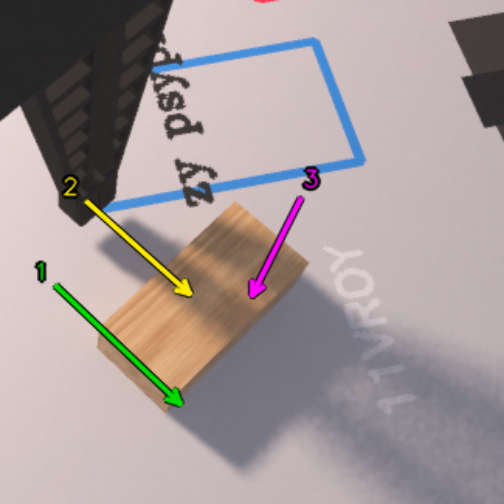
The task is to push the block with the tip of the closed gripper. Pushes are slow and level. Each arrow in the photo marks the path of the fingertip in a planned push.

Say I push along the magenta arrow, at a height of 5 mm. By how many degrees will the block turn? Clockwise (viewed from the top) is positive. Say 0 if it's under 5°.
9

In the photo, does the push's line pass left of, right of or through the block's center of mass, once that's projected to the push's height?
Right of it

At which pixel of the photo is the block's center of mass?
(200, 306)

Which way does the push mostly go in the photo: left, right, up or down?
down

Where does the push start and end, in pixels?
From (300, 198) to (252, 295)
